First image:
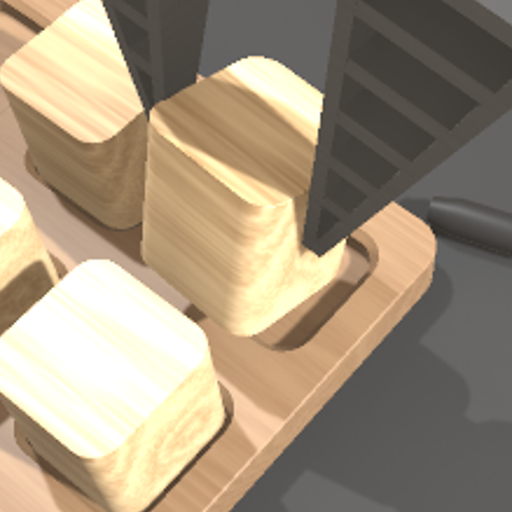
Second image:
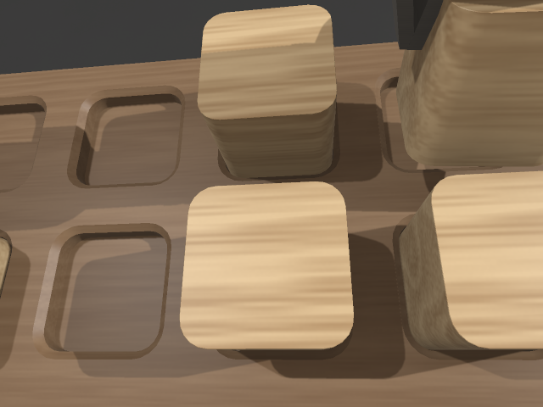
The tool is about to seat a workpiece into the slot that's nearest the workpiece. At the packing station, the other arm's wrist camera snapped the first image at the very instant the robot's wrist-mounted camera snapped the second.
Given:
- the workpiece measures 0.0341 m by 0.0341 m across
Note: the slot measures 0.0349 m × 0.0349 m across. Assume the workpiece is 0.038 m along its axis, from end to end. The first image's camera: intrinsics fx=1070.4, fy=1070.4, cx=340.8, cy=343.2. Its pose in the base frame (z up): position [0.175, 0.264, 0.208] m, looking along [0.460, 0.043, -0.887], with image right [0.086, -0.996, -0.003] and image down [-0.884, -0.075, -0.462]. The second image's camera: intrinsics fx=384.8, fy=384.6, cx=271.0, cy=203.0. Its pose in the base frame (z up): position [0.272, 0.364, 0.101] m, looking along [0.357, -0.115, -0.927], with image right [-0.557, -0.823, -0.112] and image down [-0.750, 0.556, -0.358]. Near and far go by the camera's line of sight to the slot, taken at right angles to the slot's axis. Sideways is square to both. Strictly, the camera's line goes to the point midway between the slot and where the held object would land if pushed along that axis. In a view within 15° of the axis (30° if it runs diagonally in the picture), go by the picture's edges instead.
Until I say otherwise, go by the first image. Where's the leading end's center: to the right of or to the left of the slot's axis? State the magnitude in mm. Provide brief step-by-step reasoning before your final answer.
Leading end at (241, 259), slot at (277, 261)
Gap along the axis ≈ 15.1 mm
Pushed straight in, it lands at (246, 294)
Its miss has a component of 34.7 px left
Scale that way ≈ 4.29 px/mm
Offset = 34.7 / 4.29 = 8.1 mm
So: left, 8.1 mm
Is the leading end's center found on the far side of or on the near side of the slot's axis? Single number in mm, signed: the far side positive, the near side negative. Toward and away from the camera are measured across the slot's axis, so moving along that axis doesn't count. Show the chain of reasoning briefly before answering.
The first image: leading end at (241, 259), slot at (277, 261)
The second image: leading end at (466, 118), slot at (441, 115)
Let g be the gap along the axis, d the offset away from the first image's camera, and s the offset to the right in the first image
s ≈ -8.1 mm
In the first image it looks 1.2 mm out along the axis: 0.53 g + 0.85 d + 0.03 s = 1.2
In the second image it looks 6.0 mm across the axis (right is positive): -0.98 d + 0.2 s = 6.0
Solving: g = 15.2 mm, d = -7.8 mm
So: -7.8
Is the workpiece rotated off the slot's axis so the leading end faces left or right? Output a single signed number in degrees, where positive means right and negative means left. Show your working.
Leading end at (241, 259)
30 mm back along its center line: (258, 156)
If it were straight, that would be at (228, 177)
The difference has a component of 32.6 px right
At about 5.12 px/mm, that's 32.6 / 5.12 = 6.4 mm
Its upper end leans asin(6.4 / 30) = 12° that way, so its leading end points left
So: -12
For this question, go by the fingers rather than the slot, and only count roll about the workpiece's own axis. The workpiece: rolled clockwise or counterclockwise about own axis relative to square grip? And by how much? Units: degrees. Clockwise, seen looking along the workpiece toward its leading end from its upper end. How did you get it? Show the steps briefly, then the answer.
Across its leading end, its midline runs from (187, 215) to (297, 305)
Square in the fingers, that would run from (182, 218) to (302, 301)
So it's rolled about 5° clockwise
So: clockwise, 5°
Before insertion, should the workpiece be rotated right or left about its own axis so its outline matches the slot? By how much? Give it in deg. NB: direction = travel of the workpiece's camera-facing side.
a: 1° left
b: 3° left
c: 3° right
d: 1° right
c
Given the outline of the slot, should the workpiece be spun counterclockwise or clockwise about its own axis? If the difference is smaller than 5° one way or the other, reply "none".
none
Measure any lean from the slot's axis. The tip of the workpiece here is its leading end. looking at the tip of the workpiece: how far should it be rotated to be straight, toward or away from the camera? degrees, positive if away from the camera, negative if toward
+10°
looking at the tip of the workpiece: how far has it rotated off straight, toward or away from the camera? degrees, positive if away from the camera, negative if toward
-10°
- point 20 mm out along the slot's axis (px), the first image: (272, 212)
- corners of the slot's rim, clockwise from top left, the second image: (378, 74), (489, 65), (513, 162), (390, 168)
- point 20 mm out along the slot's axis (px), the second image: (464, 71)
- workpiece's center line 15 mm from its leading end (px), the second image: (487, 69)
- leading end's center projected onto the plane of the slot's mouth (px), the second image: (448, 146)
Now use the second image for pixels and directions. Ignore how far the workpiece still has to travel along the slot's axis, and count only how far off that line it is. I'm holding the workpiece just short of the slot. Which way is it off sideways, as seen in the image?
Right.
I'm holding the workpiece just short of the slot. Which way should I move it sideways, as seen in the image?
Left.
